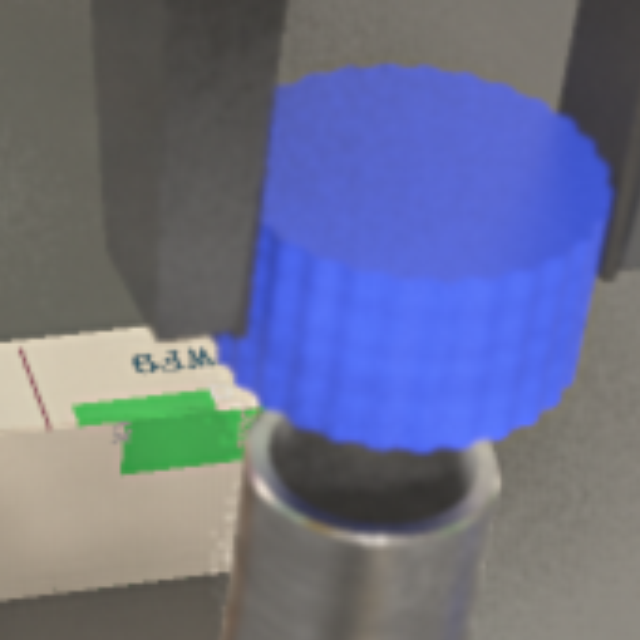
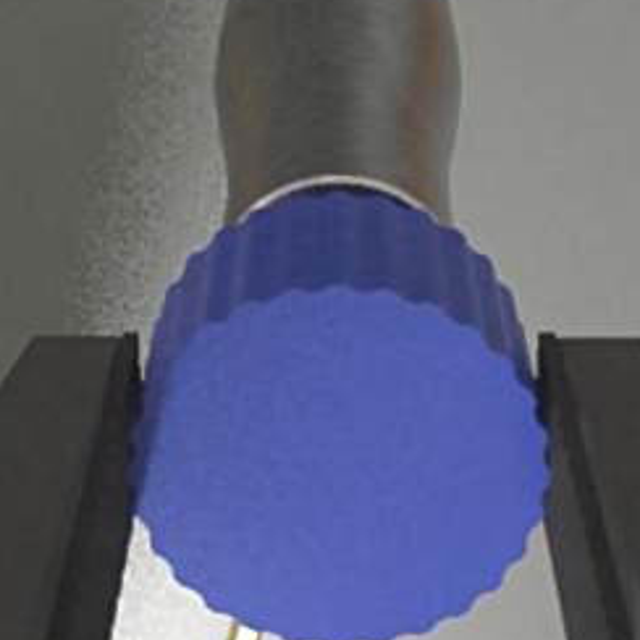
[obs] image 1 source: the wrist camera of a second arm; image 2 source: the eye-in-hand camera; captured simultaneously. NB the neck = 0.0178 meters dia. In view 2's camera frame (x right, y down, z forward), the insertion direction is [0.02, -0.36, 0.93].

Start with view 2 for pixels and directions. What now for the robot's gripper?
It's lined up and straight, so slide it straight on.
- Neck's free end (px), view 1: x=373, y=455
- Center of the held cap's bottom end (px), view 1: x=391, y=333
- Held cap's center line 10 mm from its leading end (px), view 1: x=410, y=210
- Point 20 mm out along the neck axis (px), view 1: x=409, y=218
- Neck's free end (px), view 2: x=338, y=292
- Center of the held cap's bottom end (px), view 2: x=338, y=364
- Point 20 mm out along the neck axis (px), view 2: x=338, y=440
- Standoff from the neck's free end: 10.6 mm
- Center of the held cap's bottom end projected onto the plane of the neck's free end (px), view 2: x=338, y=291
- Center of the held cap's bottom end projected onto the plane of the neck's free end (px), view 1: x=373, y=455
